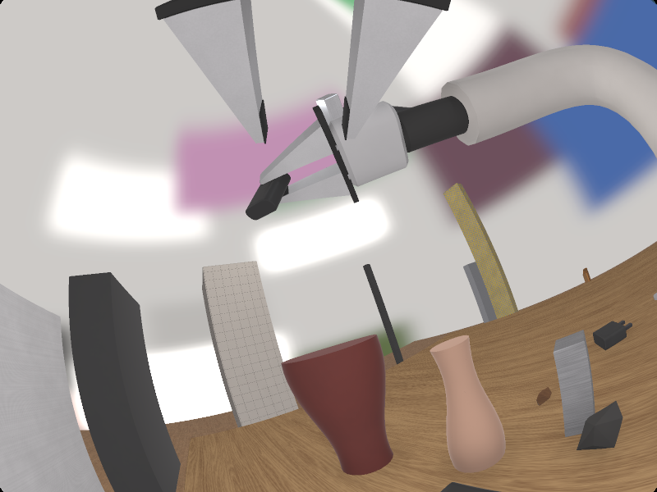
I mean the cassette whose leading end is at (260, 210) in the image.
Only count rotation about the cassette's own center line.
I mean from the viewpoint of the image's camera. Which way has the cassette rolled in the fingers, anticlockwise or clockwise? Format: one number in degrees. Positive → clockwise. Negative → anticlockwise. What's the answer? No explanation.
-17
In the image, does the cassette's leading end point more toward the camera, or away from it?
toward
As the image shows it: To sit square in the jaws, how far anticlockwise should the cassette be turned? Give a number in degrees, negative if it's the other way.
-17
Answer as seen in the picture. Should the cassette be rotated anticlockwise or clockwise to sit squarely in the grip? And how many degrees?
clockwise, 17°
